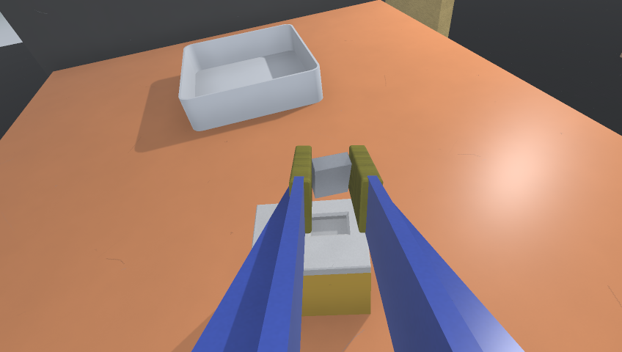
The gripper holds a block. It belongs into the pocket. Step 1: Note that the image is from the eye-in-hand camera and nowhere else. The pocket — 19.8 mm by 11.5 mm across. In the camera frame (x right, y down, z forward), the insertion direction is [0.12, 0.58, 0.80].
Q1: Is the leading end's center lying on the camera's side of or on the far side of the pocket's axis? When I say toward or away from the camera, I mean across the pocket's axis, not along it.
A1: camera's side
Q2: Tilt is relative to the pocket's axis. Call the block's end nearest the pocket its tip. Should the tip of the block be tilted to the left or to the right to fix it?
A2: The tip should be tilted to the right.
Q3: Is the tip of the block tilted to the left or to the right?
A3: The tip is tilted to the left.
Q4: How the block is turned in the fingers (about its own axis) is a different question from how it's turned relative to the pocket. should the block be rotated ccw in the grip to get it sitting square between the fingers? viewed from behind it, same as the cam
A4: no
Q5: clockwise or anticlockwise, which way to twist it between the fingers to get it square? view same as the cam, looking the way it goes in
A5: clockwise
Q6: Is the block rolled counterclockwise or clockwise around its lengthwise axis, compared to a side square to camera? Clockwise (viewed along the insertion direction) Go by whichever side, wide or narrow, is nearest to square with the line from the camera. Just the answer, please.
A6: counterclockwise
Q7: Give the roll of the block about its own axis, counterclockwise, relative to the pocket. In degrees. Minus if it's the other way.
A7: +13
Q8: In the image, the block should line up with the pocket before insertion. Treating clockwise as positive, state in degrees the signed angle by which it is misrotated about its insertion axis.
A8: -13°
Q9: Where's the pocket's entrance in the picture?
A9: [328, 224]
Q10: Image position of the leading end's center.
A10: [329, 189]
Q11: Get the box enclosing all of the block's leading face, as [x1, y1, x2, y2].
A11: [311, 180, 347, 198]
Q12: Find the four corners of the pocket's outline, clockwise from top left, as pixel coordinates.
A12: [310, 216], [346, 213], [347, 232], [310, 234]
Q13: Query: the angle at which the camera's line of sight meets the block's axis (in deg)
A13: 32°
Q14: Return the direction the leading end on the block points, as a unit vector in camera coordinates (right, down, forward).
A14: [0.01, 0.55, 0.83]
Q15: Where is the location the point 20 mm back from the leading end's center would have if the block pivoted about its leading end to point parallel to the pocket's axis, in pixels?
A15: [325, 159]
